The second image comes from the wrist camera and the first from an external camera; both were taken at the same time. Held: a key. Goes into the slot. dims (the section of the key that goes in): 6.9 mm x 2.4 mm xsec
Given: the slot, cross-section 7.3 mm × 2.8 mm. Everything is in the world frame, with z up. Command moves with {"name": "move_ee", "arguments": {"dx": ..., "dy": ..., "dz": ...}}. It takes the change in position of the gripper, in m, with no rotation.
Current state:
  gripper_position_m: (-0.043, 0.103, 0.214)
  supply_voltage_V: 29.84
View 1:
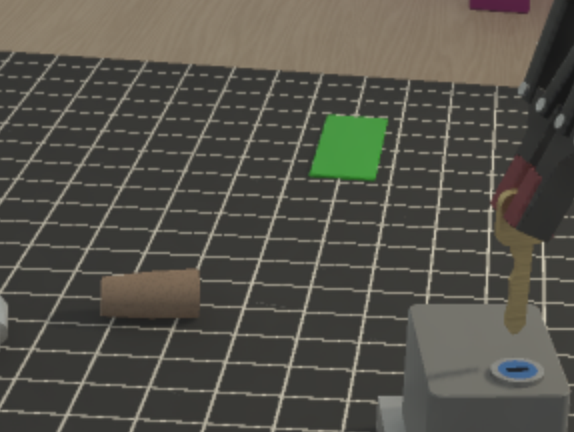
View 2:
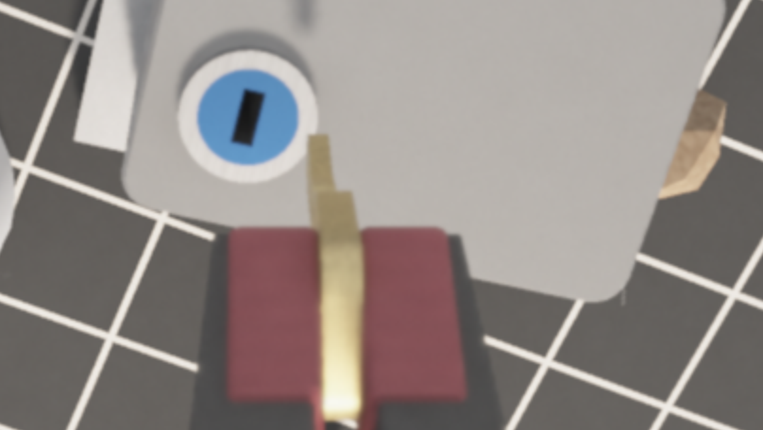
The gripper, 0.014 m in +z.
{"name": "move_ee", "arguments": {"dx": 0.000, "dy": 0.000, "dz": 0.014}}
